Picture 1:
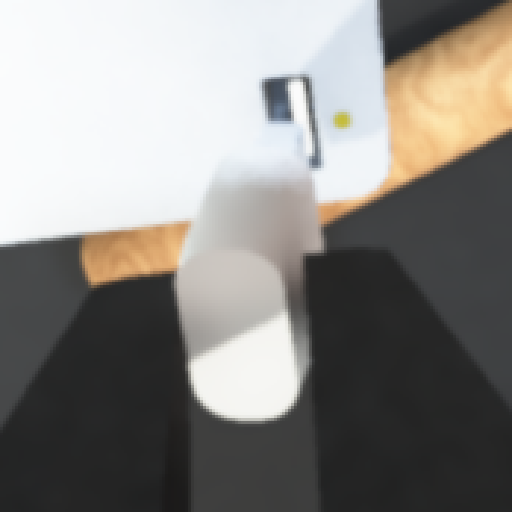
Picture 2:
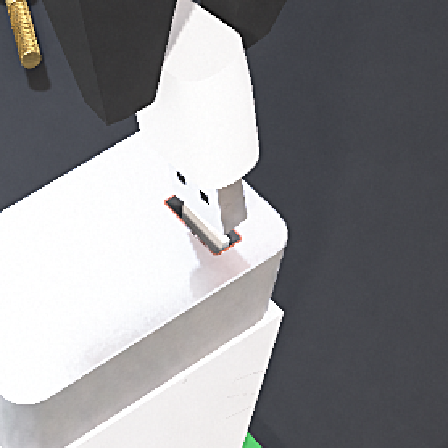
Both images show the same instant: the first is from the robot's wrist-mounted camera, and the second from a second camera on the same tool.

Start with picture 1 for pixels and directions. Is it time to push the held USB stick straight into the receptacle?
Not yet. Swing the held USB stick's back end 10.6° right and 9.7° away from the camera, pivoting on its tip. Shift the held USB stick 0.0008 m right and 0.0021 m towards the camera. Then guide it straight in.

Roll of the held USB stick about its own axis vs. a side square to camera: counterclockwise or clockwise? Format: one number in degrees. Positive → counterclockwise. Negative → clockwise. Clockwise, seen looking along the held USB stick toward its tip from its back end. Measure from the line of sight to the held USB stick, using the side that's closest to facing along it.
+21.8
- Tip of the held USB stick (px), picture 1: [289, 172]
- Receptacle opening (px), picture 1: [293, 125]
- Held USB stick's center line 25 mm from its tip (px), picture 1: [247, 306]
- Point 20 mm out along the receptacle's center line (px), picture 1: [303, 247]
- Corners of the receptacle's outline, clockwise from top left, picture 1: [262, 80], [309, 74], [322, 168], [278, 173]
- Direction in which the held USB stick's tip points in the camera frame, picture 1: [0.11, -0.48, 0.87]
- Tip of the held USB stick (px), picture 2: [210, 206]
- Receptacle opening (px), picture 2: [202, 220]
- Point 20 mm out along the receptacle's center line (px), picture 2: [219, 119]
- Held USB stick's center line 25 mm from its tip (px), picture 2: [185, 67]
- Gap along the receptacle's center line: 0.0055 m
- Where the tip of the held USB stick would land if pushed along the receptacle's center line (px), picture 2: [206, 231]
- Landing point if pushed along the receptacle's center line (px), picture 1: [287, 141]
